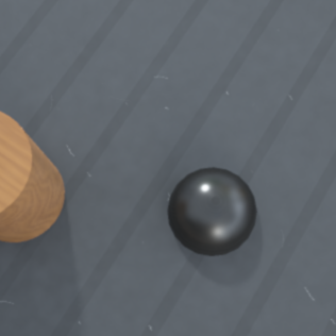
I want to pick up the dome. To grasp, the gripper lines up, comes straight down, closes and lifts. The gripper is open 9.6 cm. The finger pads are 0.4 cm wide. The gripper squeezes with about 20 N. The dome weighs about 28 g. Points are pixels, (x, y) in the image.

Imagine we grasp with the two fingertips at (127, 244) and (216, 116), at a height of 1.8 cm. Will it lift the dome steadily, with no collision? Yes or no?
No
